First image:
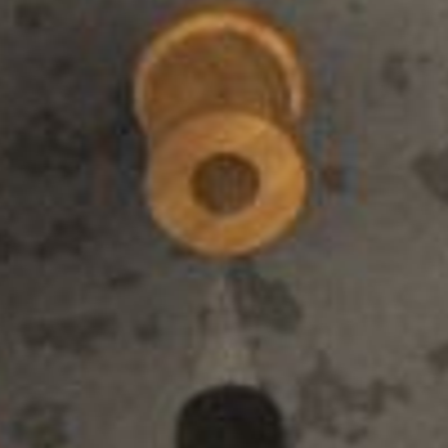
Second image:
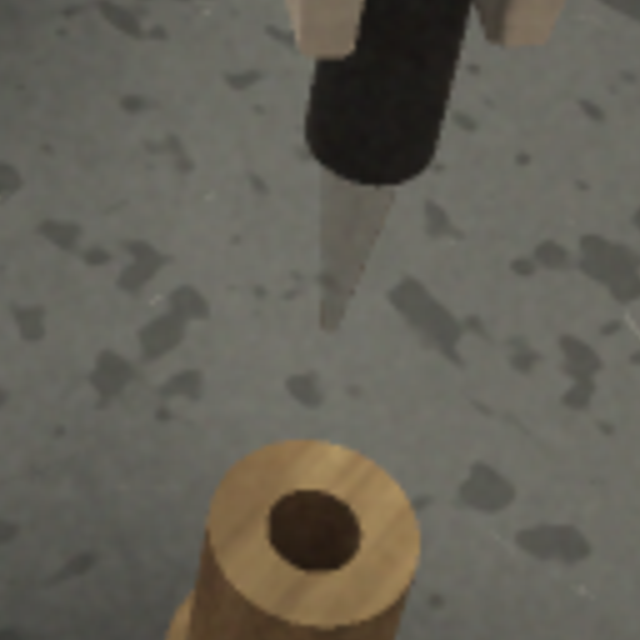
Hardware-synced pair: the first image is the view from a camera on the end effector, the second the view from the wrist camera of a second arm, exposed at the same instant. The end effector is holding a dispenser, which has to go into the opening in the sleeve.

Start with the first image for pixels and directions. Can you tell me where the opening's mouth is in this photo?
[225, 183]
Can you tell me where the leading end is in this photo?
[221, 281]
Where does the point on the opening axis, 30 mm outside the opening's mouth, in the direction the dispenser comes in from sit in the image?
[236, 317]
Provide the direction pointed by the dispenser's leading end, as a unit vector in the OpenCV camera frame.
[-0.03, -0.29, 0.96]
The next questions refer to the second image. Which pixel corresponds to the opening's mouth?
[314, 530]
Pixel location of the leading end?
[329, 325]
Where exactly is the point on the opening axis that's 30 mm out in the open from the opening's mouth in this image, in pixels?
[358, 346]
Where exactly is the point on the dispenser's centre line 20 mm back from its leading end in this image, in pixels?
[360, 182]
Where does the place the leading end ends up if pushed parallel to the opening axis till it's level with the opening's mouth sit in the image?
[290, 499]
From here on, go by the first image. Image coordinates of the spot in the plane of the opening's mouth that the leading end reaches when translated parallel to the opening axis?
[212, 158]
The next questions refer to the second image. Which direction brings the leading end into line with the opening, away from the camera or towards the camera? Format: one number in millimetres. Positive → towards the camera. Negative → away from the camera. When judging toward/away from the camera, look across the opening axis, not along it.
3
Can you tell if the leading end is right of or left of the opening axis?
left
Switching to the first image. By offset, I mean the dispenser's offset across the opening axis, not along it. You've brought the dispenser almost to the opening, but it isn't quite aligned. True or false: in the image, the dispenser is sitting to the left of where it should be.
True
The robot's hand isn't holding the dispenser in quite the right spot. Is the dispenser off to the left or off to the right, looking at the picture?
It's off to the left.
